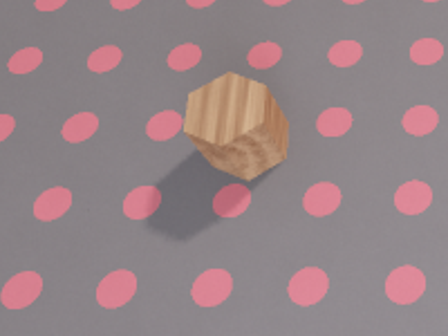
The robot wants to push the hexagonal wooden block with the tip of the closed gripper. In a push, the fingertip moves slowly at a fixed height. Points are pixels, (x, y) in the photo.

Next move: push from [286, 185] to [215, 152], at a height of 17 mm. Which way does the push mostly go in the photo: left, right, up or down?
left

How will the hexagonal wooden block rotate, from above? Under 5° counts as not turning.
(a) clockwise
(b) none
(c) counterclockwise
a
